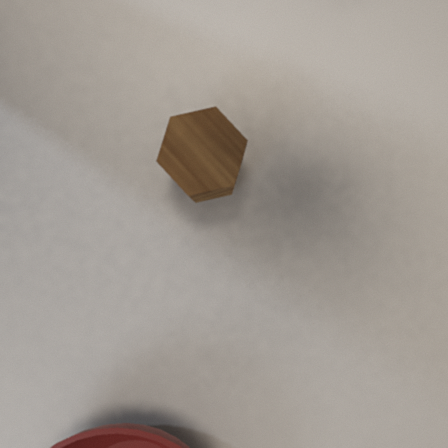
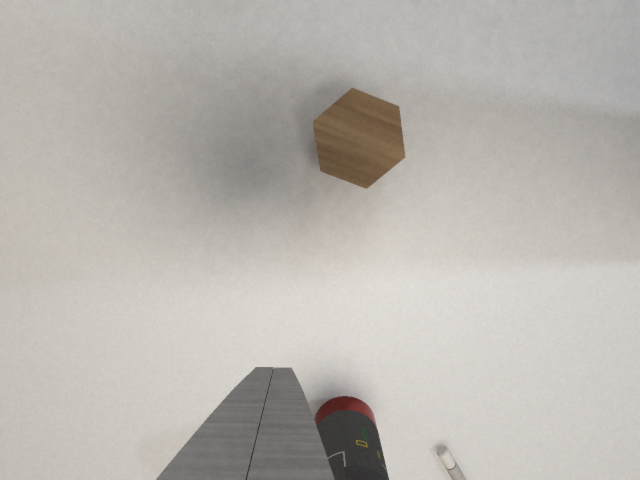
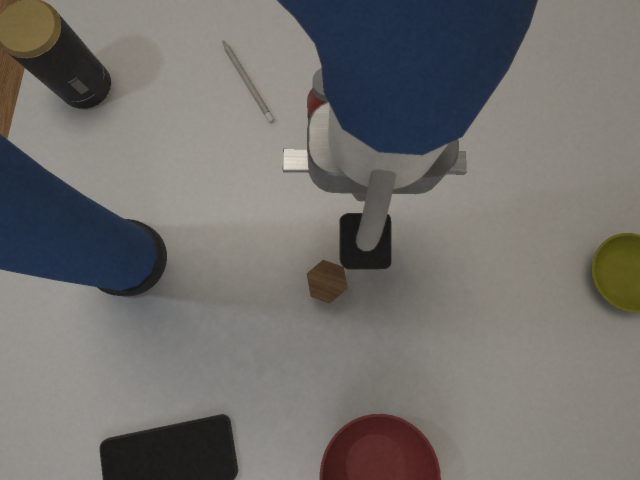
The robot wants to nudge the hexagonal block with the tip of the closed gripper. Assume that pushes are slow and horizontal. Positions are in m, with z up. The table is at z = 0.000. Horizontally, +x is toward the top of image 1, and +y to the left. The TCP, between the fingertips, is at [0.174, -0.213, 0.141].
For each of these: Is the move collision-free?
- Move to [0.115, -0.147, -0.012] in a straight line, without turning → No.
